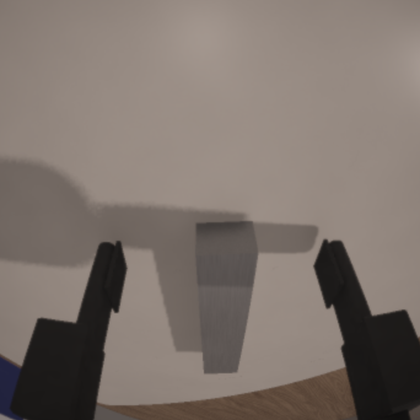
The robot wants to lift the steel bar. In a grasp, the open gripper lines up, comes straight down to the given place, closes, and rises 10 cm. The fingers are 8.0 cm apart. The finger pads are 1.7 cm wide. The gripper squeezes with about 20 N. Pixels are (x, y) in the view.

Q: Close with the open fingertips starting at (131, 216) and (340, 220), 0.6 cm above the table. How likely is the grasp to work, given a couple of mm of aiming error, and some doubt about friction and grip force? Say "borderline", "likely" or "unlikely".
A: borderline
